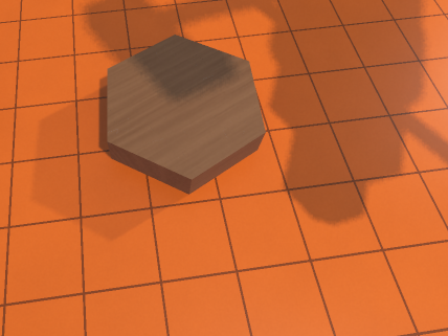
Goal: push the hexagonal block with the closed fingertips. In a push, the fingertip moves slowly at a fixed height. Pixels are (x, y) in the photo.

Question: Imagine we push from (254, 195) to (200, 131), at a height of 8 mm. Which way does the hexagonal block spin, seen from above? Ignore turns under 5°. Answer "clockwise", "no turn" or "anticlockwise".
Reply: no turn
